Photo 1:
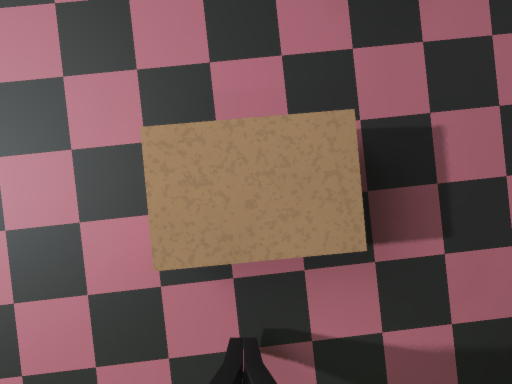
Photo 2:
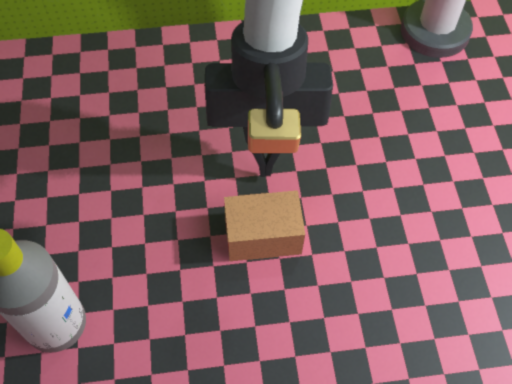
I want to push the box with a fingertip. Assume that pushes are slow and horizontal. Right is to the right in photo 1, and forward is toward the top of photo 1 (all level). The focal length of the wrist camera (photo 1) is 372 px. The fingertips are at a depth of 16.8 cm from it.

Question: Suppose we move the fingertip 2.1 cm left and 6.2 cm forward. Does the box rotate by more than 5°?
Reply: Yes.
